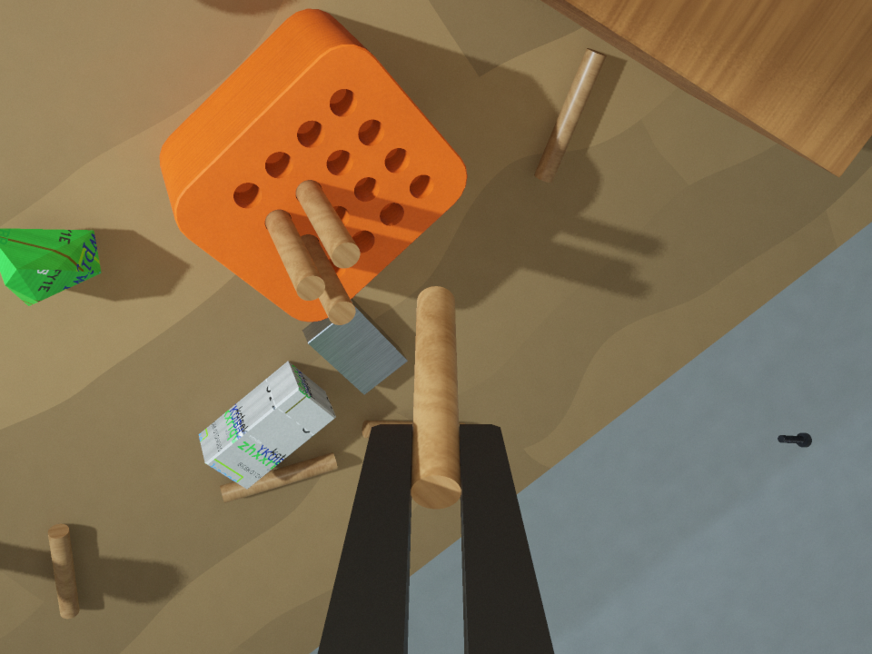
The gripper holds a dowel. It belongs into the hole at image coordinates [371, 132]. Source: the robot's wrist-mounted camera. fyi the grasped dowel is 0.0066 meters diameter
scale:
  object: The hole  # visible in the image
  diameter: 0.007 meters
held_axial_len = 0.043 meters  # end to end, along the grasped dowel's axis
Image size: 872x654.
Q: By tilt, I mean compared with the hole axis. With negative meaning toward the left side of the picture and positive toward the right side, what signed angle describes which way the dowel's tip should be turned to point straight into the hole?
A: -22°

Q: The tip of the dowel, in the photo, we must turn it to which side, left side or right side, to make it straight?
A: left

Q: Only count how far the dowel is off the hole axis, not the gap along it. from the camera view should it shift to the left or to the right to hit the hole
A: to the right

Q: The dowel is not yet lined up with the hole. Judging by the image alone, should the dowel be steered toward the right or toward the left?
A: Toward the right
